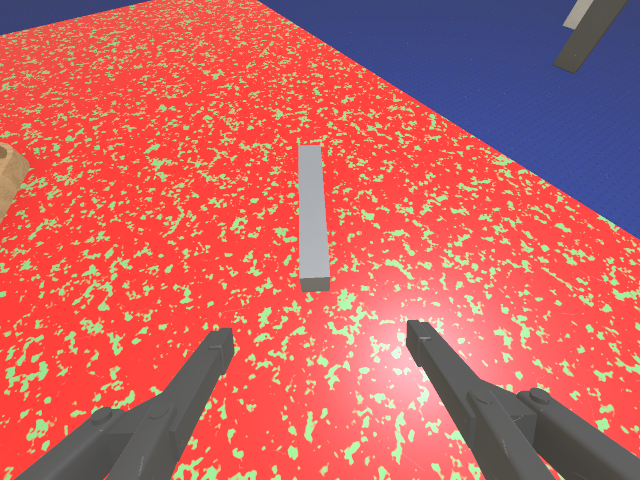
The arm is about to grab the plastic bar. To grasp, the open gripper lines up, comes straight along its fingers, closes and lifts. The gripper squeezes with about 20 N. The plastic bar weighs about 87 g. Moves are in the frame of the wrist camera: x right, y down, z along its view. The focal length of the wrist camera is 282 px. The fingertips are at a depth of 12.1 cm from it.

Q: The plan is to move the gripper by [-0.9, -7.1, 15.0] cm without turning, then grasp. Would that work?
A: Yes.

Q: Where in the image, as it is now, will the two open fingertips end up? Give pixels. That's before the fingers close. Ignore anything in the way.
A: [272, 210] and [349, 208]

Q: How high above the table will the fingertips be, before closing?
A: 1.0 cm
